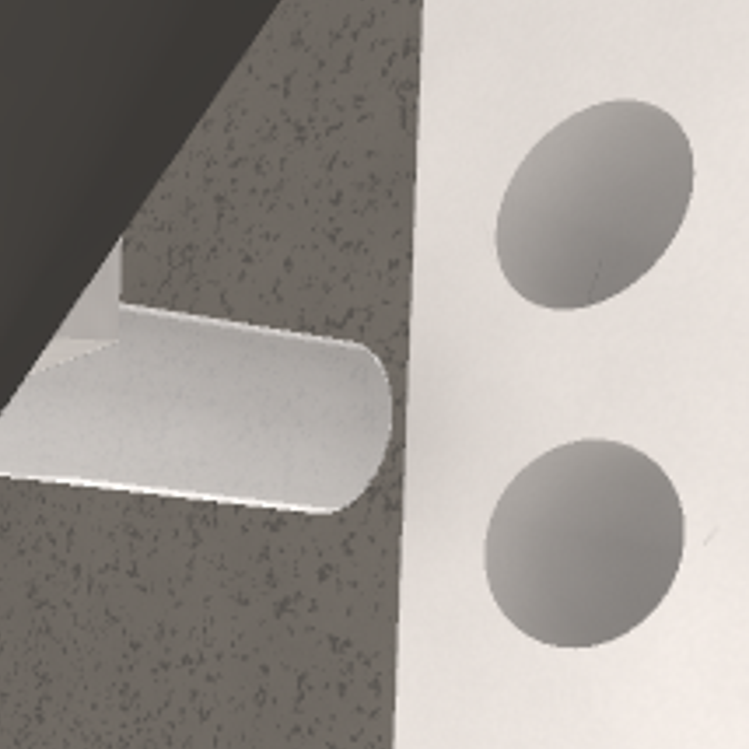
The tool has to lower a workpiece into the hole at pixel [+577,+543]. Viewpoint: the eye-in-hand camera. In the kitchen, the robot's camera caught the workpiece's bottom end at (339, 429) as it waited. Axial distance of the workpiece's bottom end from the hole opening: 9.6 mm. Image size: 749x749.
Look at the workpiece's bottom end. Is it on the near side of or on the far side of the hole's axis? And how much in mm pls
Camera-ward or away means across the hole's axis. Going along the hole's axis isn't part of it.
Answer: far side, 28.7 mm

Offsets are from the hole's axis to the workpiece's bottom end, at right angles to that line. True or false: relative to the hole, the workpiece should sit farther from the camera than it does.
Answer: False

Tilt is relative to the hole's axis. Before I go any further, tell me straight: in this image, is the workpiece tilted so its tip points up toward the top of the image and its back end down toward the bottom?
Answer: Yes

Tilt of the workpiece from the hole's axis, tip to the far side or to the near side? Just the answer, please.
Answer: near side

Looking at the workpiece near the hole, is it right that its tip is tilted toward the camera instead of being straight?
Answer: Yes

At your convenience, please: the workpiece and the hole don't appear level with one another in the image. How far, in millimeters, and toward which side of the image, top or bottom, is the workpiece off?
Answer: Toward the top, 7.0 mm

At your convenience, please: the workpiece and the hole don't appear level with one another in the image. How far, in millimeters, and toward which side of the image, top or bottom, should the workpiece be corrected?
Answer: Toward the bottom, 7.0 mm
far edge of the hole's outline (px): (489, 522)
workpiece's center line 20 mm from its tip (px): (199, 409)
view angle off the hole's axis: 34°
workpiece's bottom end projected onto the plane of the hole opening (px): (391, 441)
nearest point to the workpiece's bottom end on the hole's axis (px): (523, 532)
